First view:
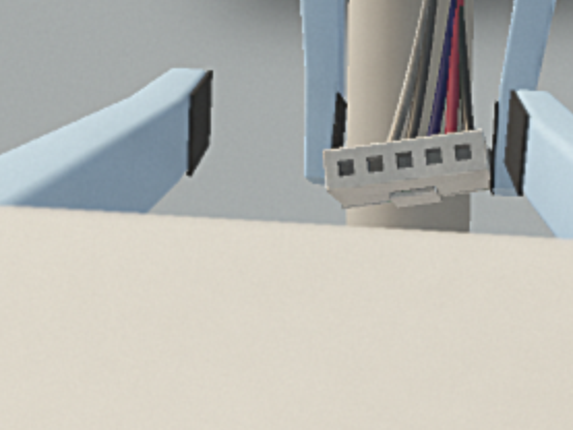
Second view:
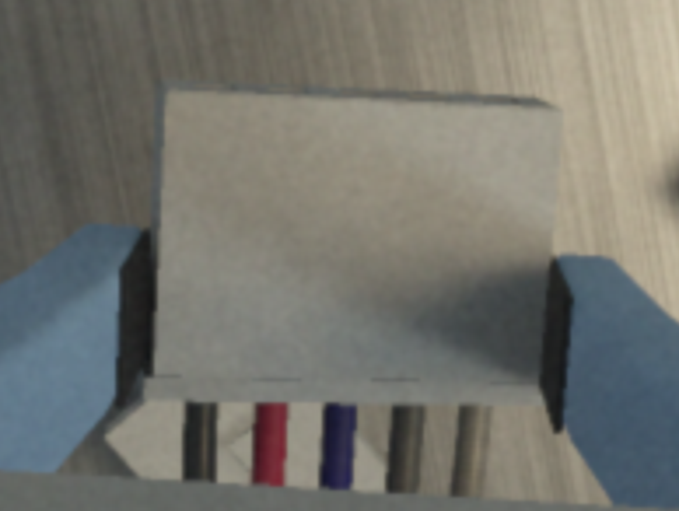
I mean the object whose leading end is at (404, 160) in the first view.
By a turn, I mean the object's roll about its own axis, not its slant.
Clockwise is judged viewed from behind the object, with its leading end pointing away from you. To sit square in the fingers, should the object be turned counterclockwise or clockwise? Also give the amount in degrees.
11 deg counterclockwise
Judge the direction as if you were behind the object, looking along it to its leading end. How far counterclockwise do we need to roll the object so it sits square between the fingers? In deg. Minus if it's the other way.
11
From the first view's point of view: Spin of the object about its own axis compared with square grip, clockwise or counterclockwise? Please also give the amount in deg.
11 deg counterclockwise
